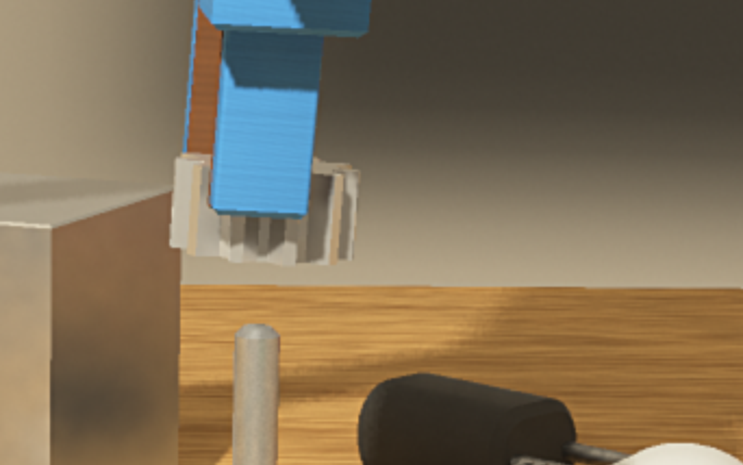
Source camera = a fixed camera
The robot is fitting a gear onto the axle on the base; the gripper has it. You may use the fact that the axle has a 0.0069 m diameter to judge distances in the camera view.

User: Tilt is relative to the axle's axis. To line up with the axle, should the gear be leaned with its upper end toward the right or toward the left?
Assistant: Its upper end should be leaned toward the left.
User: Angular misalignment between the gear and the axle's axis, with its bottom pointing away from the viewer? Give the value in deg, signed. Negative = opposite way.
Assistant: -1
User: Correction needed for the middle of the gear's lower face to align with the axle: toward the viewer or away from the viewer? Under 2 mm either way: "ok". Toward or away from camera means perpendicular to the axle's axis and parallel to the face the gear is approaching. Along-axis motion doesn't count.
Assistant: ok
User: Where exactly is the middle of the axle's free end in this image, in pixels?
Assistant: (257, 326)
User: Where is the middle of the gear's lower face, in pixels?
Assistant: (260, 250)
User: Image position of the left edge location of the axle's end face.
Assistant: (243, 325)
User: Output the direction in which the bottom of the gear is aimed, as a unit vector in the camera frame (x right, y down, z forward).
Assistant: [-0.06, 0.99, 0.13]
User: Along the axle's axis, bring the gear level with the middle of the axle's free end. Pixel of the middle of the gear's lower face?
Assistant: (259, 327)
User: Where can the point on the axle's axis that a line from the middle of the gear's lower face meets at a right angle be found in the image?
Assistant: (258, 250)
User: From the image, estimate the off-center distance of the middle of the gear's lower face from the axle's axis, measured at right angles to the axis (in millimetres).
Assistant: 0.8 mm
